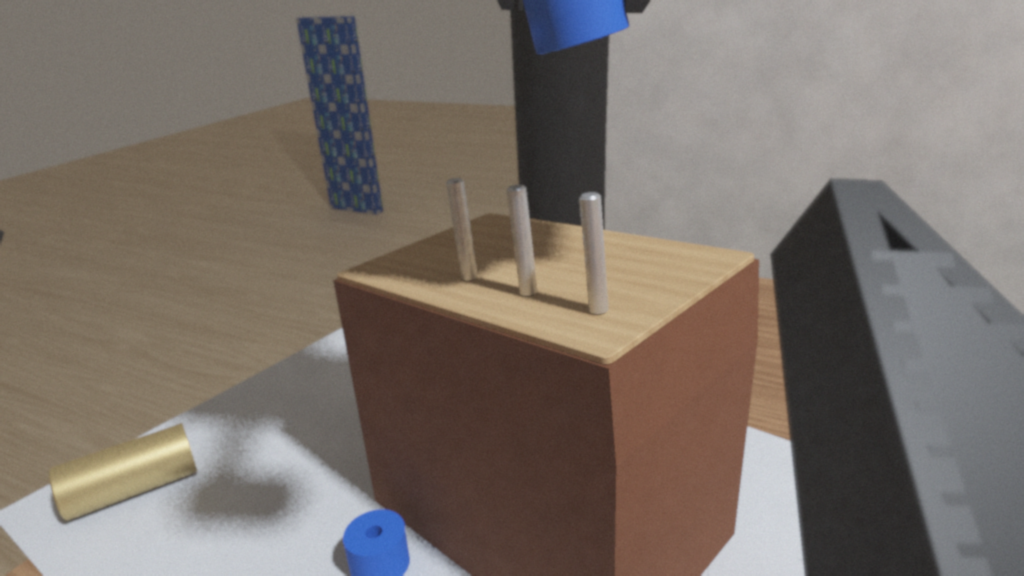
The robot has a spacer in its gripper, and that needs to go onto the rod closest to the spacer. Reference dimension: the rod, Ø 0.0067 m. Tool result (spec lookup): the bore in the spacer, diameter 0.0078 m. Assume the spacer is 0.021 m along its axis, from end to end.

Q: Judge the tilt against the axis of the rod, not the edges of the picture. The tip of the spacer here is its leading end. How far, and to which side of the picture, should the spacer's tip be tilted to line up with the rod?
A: 9.1° to the left

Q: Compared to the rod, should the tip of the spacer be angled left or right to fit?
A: Left.

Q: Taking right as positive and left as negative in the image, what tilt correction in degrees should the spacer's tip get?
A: -9.1°

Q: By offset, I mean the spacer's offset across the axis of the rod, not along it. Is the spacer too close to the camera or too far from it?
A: Too far

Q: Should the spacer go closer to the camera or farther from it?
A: Closer

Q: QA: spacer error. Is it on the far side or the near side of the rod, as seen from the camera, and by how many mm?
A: Far side, 2.6 mm

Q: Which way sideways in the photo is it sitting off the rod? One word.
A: right

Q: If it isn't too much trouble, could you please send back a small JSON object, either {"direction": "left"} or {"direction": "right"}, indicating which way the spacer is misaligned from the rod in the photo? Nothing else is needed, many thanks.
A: {"direction": "right"}
